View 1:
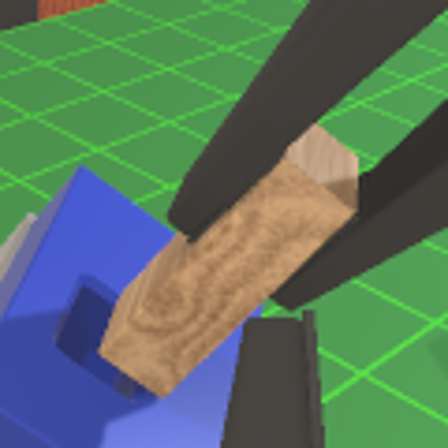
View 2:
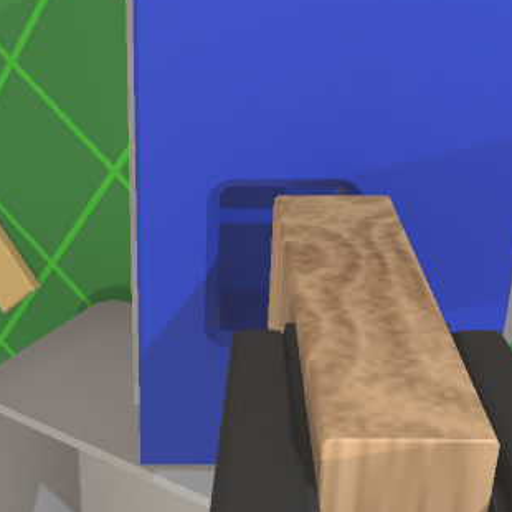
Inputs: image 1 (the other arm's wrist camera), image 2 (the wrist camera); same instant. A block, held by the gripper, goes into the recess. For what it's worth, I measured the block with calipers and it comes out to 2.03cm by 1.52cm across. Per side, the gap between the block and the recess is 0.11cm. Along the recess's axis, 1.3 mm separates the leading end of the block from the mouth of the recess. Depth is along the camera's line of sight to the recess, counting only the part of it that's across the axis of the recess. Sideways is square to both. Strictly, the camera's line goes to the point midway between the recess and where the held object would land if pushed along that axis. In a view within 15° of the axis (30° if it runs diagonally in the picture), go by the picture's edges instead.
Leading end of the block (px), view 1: (140, 345)
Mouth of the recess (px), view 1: (110, 335)
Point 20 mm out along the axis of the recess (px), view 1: (174, 268)
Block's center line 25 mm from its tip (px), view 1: (222, 262)
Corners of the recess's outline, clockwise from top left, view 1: (86, 277), (157, 328), (135, 397), (58, 343)
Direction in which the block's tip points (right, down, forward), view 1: [-0.62, 0.63, 0.48]
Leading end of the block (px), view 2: (327, 264)
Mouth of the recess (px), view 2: (281, 267)
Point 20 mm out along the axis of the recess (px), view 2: (296, 343)
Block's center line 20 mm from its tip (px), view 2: (348, 341)
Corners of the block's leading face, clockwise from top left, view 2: (274, 194), (391, 195), (376, 329), (267, 329)
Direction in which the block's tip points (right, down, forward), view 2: [0.01, -0.47, 0.88]
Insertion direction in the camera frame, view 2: [0.01, -0.47, 0.88]
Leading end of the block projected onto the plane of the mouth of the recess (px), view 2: (325, 260)
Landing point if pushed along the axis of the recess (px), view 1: (136, 349)

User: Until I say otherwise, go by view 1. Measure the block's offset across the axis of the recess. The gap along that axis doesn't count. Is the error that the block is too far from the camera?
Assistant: Yes

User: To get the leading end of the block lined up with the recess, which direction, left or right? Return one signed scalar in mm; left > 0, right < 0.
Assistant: 5.4

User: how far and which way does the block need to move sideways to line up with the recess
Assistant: 5.4 mm left
